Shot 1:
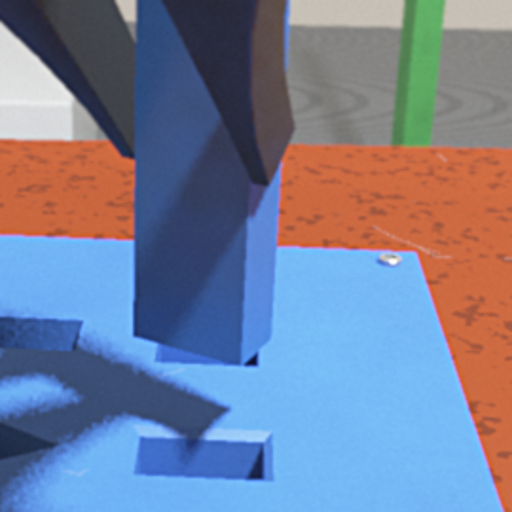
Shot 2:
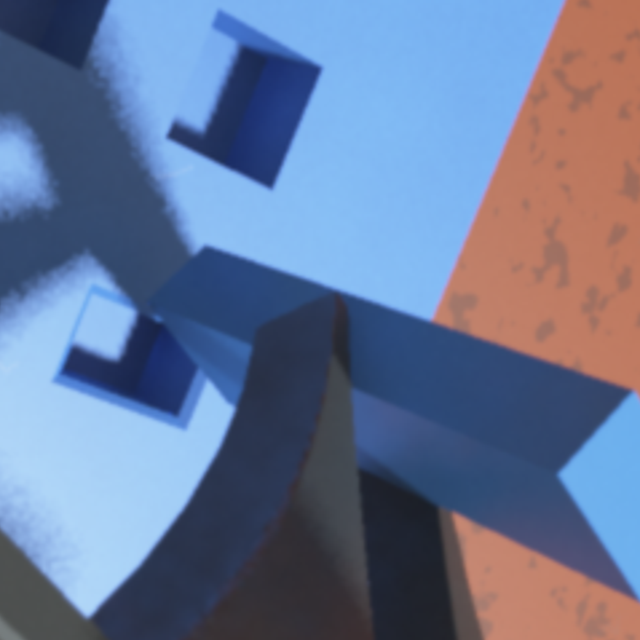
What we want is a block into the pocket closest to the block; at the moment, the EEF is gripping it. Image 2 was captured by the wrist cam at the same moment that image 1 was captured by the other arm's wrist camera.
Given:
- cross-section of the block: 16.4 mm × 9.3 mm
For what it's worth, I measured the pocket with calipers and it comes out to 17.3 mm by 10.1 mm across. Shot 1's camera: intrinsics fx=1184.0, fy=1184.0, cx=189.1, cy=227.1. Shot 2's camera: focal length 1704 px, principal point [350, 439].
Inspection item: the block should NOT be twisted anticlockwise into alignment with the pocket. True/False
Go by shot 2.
False
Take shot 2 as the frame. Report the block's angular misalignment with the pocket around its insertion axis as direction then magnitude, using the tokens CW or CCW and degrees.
CW 26
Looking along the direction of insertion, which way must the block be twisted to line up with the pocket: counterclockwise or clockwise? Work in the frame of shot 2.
counterclockwise
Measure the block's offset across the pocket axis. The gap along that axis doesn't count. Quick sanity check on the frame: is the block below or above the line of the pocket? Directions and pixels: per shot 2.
Above
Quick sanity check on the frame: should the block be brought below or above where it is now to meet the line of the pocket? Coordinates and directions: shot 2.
Below
